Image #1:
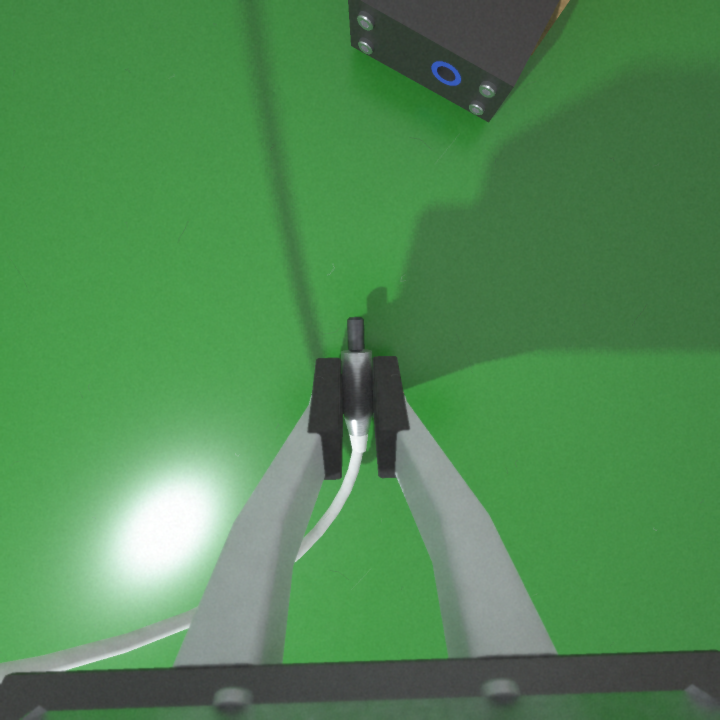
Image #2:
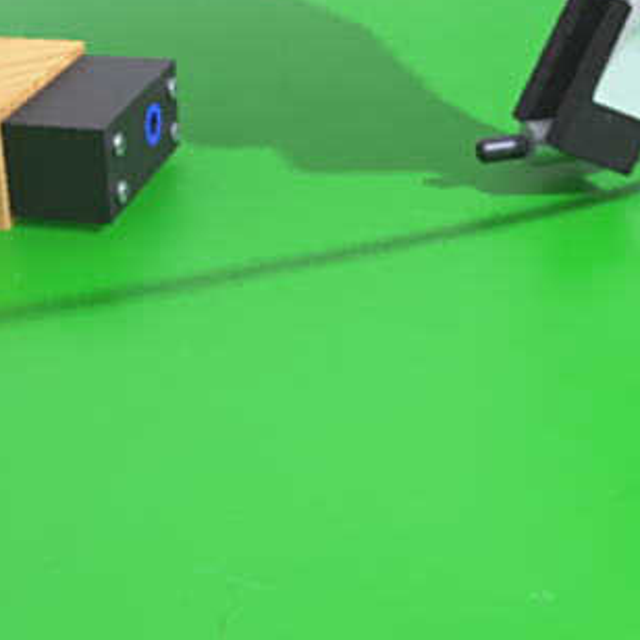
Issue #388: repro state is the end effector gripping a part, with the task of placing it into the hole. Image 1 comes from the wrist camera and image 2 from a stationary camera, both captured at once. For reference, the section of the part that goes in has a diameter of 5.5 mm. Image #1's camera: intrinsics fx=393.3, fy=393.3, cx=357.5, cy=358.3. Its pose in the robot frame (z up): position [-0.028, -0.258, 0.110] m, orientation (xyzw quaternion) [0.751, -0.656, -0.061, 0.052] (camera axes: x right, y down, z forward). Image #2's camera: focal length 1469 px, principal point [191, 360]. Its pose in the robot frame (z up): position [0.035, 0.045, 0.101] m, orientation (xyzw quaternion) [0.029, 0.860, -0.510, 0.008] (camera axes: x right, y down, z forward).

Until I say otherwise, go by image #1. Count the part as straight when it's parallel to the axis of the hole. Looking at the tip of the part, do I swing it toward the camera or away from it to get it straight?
Toward

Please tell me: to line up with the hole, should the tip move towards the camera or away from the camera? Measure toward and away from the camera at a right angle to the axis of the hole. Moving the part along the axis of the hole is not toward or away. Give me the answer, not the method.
towards
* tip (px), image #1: [355, 316]
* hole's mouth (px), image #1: [446, 73]
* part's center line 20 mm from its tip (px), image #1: [357, 378]
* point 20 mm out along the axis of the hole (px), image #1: [411, 142]
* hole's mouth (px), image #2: [153, 124]
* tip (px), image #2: [478, 151]
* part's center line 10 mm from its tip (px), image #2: [522, 145]
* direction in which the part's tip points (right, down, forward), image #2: [-0.98, 0.14, -0.15]
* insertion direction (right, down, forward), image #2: [-0.95, -0.11, 0.28]
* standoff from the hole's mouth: 72 mm
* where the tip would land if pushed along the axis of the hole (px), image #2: [165, 131]
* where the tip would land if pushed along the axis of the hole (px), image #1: [467, 96]

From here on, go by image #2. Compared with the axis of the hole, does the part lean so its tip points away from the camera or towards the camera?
towards

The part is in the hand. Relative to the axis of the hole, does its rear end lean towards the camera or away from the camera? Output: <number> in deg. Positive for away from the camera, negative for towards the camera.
27.0

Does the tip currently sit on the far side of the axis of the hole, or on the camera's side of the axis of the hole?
far side

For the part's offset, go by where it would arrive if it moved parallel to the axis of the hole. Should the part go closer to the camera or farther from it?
Closer

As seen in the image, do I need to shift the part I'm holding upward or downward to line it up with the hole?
upward
